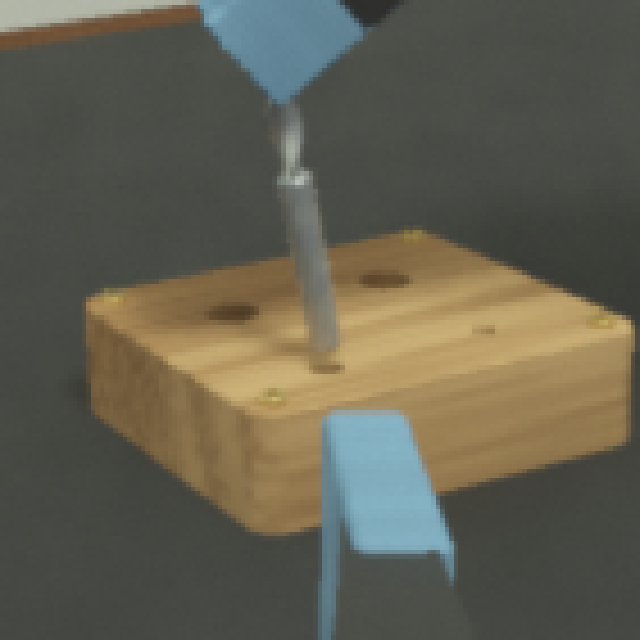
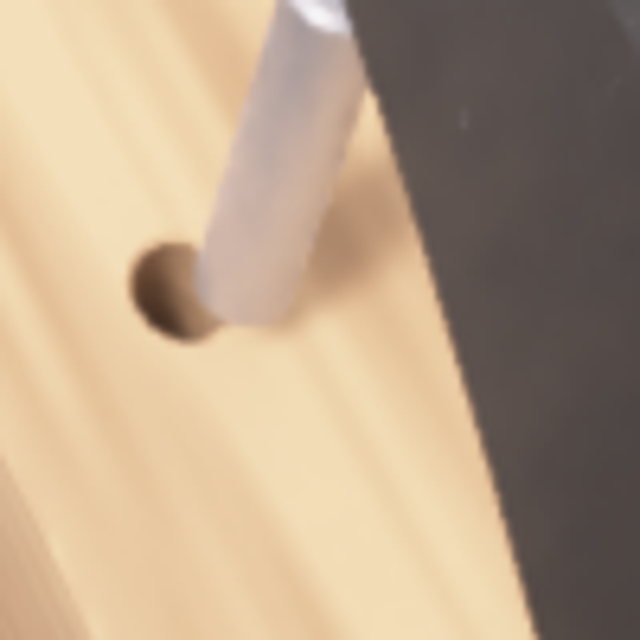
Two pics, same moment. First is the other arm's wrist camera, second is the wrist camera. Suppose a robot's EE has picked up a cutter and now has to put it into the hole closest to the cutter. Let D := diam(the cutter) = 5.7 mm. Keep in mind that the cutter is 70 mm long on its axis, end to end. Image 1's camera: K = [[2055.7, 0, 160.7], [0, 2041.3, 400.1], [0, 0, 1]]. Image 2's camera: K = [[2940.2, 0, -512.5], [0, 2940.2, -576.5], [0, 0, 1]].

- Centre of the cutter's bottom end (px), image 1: (326, 346)
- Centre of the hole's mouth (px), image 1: (325, 367)
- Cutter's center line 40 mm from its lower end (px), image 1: (284, 126)
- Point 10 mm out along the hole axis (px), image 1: (324, 311)
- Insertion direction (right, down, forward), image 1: [0.04, 0.93, 0.37]
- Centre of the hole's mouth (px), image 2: (183, 289)
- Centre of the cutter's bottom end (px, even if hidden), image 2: (242, 287)
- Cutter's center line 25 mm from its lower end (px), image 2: (321, 50)
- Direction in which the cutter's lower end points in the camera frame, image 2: [0.02, 0.70, 0.71]
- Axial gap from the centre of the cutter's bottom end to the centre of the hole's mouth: 3 mm
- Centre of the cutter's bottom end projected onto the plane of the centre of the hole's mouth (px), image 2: (231, 302)
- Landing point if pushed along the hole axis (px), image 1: (326, 361)
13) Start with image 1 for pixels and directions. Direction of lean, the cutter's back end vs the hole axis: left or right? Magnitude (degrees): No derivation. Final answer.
Left, 9°
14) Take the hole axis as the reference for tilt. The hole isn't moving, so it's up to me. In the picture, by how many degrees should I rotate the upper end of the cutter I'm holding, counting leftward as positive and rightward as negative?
-9°
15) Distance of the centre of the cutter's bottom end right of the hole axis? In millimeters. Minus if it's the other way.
0
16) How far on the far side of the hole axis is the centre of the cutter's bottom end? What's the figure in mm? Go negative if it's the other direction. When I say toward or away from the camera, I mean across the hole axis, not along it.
3
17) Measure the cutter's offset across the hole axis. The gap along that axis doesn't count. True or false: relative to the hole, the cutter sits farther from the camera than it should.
True
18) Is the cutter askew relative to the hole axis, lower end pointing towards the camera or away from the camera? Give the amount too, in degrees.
Away, 4°
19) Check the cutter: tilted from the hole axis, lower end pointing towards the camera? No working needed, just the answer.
No
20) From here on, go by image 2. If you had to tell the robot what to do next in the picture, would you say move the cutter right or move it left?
I'd say move it left.
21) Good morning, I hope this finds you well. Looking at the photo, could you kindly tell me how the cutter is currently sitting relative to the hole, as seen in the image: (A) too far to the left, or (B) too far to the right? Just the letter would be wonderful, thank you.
B
